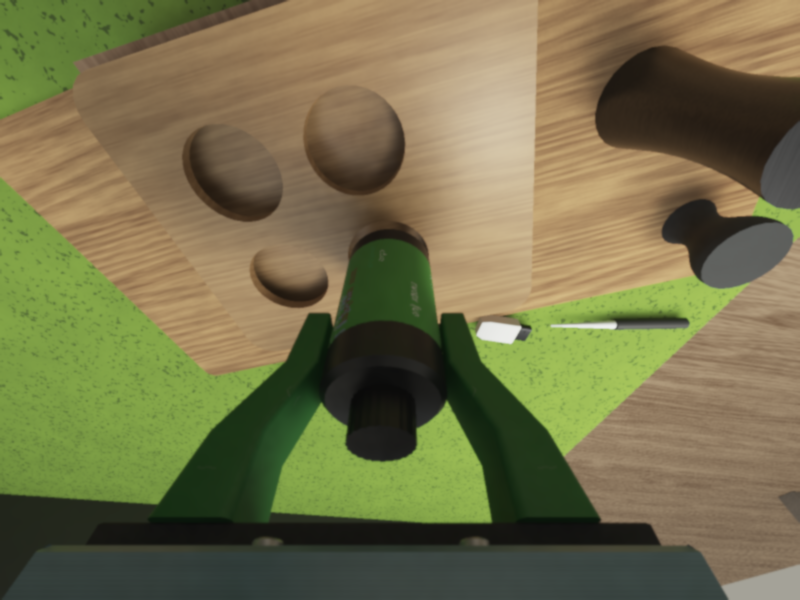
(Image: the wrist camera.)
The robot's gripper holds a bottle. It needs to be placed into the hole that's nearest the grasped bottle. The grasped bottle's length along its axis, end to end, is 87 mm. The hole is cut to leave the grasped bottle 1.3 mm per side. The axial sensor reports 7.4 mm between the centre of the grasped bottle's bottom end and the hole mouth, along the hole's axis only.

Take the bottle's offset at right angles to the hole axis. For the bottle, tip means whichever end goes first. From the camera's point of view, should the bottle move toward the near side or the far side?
Toward the far side.
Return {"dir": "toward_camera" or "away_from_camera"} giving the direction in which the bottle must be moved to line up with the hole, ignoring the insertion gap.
{"dir": "away_from_camera"}
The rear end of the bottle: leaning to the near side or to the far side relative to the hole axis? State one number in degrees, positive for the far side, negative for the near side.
0
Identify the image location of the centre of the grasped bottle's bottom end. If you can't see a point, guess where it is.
(389, 263)
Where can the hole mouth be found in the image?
(388, 258)
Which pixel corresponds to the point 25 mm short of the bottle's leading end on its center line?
(388, 296)
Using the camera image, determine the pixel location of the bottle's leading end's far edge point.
(388, 291)
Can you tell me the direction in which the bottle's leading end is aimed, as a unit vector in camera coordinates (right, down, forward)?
[0.00, -0.62, 0.78]
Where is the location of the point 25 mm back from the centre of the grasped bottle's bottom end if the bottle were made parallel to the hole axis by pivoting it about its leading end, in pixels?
(388, 296)
